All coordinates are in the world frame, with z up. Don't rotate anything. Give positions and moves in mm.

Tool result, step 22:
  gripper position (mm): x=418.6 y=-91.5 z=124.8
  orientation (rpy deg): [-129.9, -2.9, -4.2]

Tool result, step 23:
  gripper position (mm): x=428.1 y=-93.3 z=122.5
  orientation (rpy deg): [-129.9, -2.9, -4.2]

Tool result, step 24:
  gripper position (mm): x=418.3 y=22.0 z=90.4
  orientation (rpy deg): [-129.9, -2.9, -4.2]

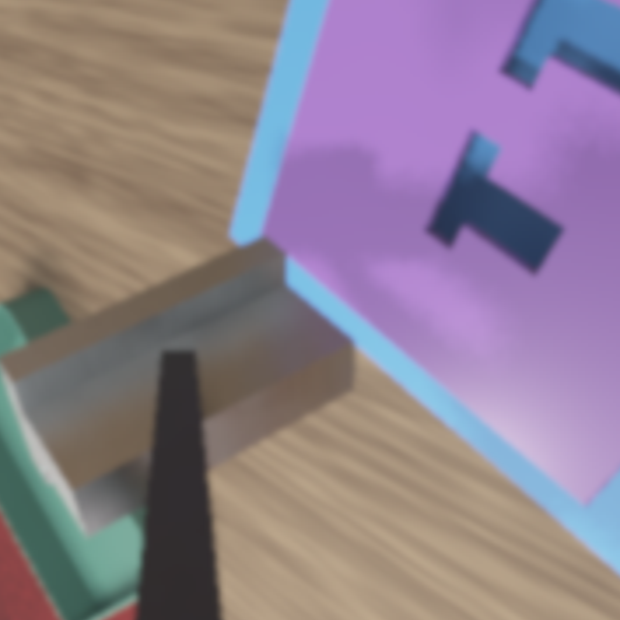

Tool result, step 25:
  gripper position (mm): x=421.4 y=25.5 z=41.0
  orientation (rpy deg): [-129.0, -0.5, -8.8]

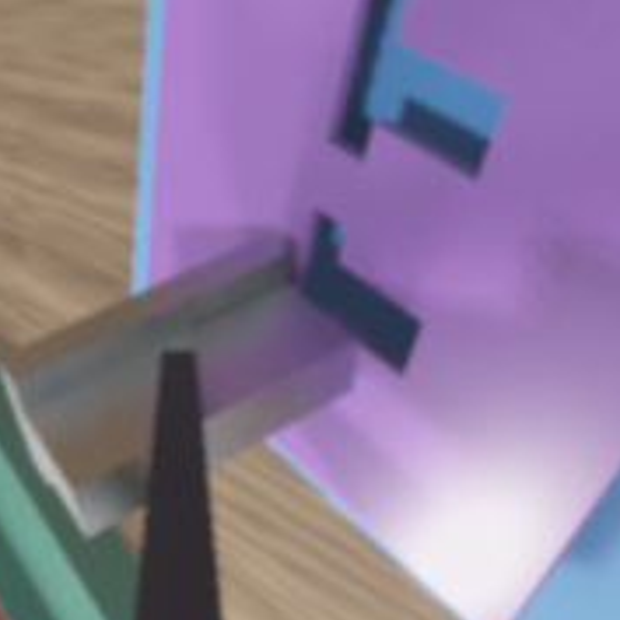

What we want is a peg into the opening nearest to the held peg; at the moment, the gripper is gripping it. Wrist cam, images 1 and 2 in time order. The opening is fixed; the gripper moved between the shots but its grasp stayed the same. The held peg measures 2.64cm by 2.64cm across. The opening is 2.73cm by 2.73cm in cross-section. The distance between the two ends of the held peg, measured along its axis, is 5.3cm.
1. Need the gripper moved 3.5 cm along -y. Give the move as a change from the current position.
x=0.0 y=-35.0 z=0.0
